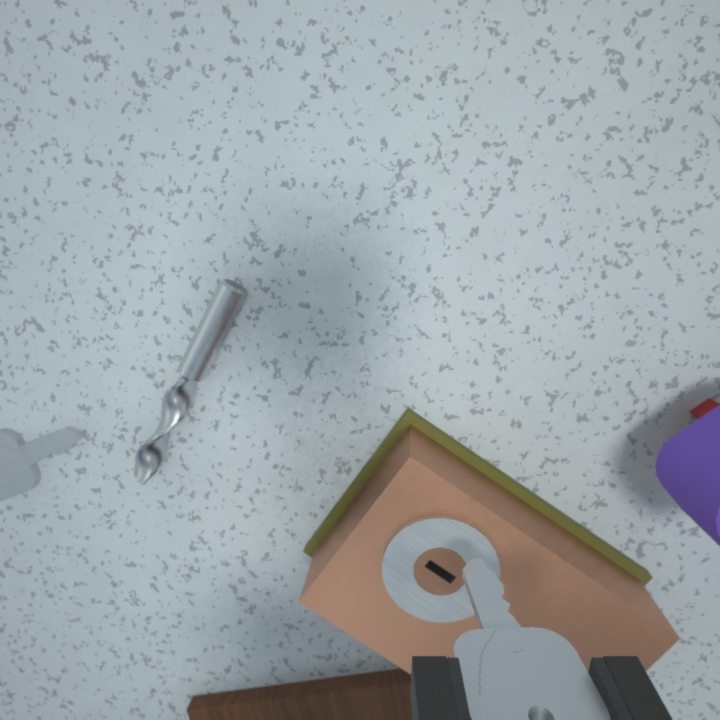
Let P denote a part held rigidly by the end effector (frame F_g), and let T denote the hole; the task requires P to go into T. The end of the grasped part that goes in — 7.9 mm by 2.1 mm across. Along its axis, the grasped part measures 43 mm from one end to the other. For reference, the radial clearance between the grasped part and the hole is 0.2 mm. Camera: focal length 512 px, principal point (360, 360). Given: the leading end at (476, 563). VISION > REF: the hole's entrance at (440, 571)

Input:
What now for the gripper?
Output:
Tilt the part's rear end 7° left and 5° toward the camera, pivoting on its leading end. Turn it 34° clockwise, as seen from its rear end. Move the part 9 mm left and 10 mm away from the camera. Then guide it straight in.
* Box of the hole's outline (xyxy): [424, 559, 456, 583]
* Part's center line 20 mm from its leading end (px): (503, 632)
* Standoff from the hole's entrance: 12 mm
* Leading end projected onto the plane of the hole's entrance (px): (470, 534)
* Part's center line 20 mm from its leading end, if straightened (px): (489, 626)
